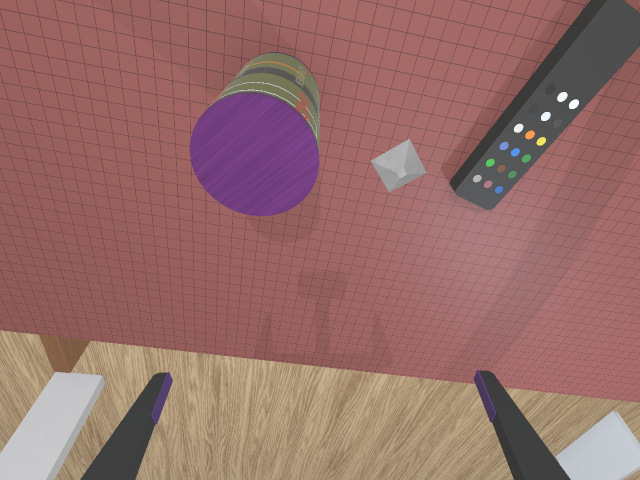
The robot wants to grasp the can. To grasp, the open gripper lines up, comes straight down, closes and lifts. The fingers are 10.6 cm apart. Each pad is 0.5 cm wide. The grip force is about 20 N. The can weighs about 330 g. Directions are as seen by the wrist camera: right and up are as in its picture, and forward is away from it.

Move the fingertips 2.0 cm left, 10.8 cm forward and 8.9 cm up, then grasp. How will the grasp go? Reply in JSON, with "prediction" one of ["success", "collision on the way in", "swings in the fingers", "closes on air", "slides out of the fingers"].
{"prediction": "slides out of the fingers"}
